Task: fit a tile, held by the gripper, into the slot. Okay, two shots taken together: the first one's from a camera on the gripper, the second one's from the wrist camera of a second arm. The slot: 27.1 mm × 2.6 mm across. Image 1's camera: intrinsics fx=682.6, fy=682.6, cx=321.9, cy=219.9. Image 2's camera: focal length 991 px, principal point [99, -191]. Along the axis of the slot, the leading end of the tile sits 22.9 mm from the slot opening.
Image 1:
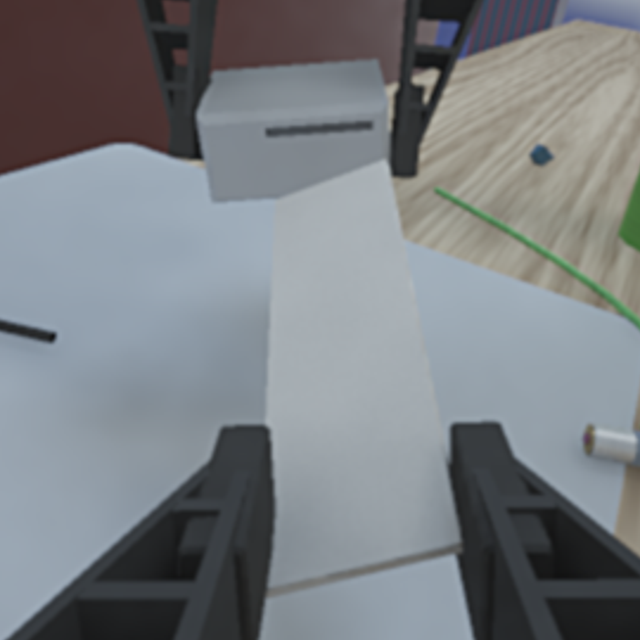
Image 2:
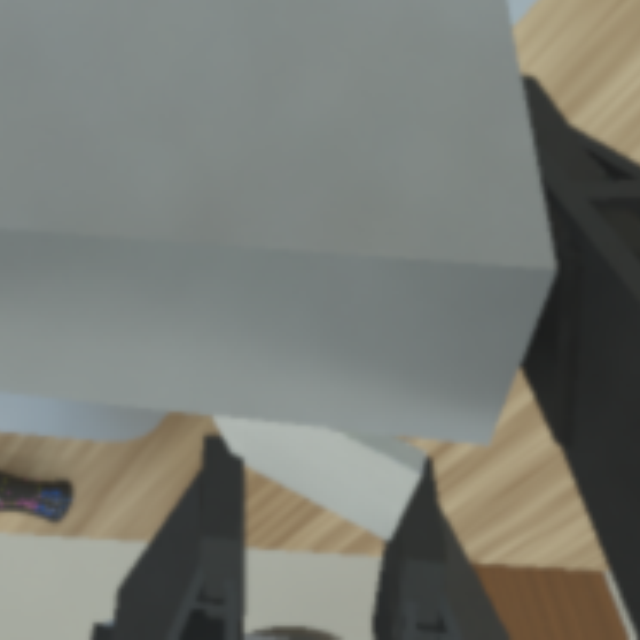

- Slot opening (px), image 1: [319, 129]
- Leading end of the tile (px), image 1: [330, 183]
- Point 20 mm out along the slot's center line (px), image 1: [320, 163]
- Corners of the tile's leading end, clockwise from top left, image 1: [274, 200], [385, 158], [388, 166], [279, 207]
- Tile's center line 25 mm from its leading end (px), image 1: [336, 255]
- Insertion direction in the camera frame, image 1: [-0.01, -0.51, 0.86]
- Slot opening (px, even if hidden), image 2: [265, 360]
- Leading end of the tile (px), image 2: [295, 399]
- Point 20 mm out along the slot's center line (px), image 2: [274, 428]
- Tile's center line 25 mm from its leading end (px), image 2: [302, 436]
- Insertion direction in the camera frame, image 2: [-0.16, -0.72, -0.68]
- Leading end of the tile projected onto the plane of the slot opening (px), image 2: [290, 318]
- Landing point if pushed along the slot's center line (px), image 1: [328, 141]

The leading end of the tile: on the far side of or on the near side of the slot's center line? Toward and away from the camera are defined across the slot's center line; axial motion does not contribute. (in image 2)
Far side

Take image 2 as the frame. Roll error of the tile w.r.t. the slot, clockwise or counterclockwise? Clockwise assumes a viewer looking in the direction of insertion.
Counterclockwise

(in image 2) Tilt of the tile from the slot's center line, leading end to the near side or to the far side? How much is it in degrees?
7° to the near side

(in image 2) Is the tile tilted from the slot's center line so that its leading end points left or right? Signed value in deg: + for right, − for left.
-1

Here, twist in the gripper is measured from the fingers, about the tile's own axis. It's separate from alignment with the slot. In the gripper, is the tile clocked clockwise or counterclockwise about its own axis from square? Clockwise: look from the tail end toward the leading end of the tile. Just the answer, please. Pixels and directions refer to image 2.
Counterclockwise

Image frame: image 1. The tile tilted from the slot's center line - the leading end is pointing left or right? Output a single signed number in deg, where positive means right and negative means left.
-1
